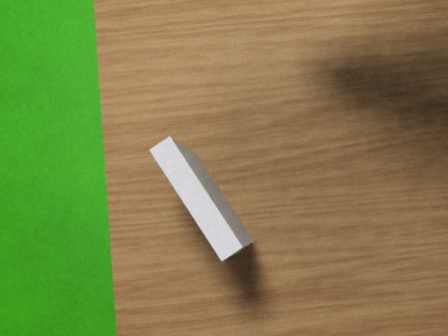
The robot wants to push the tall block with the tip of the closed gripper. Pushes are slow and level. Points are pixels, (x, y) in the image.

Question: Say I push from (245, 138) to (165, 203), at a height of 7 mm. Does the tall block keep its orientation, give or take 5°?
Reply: No.
